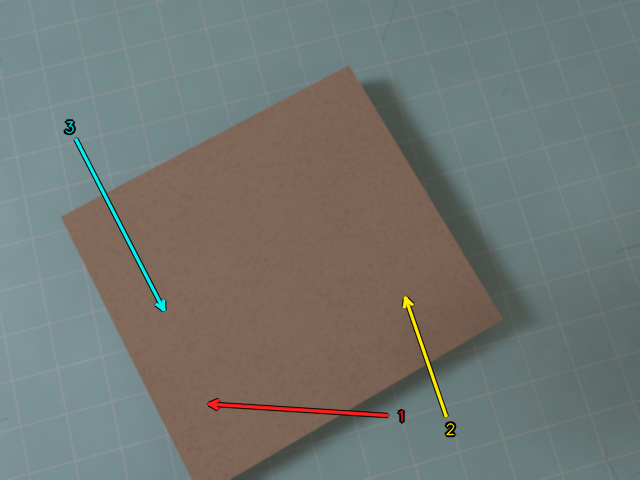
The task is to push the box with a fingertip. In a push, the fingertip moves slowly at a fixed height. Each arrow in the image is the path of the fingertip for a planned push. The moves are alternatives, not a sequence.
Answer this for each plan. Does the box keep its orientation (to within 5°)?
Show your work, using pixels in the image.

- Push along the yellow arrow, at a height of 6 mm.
Center of mass: (280, 270)
Path: (446, 415) to (405, 298)
Looking along the push, its line passes 55 mm right of the center of mass.
Pushing on the right turns it counterclockwise.
Answer: No

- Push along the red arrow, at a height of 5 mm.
Center of mass: (280, 270)
Path: (387, 415) to (209, 404)
Looking along the push, its line passes 67 mm left of the center of mass.
Pushing on the left turns it clockwise.
Answer: No
